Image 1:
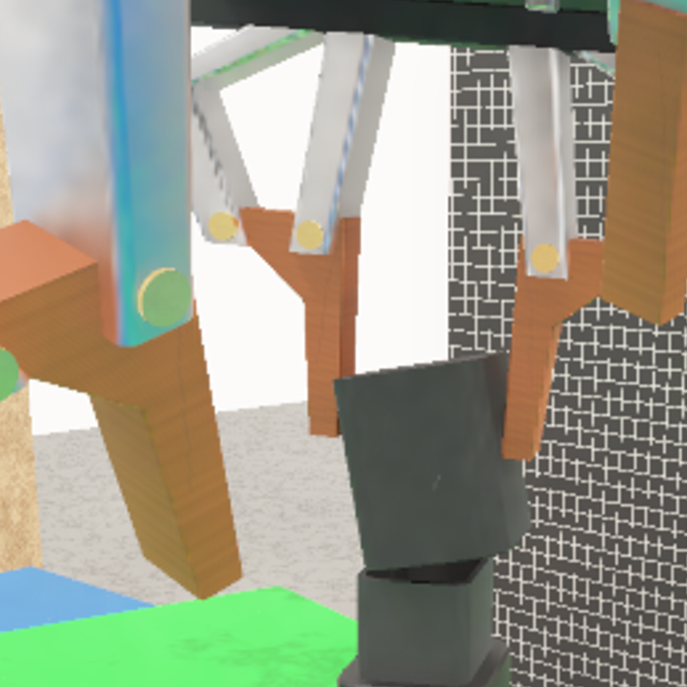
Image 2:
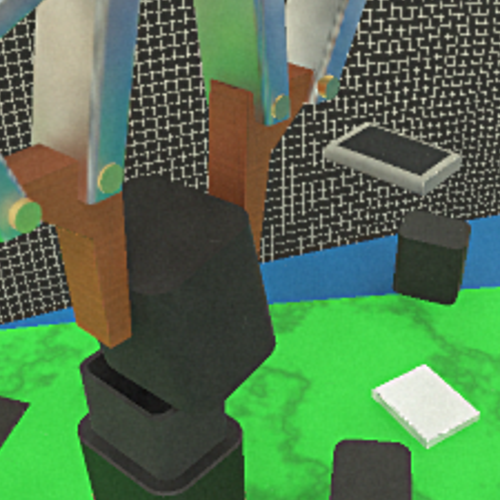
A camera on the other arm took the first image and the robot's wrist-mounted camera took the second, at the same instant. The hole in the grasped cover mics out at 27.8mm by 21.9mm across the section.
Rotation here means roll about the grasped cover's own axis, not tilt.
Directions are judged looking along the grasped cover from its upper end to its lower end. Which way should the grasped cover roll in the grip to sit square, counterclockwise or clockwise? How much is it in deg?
0°
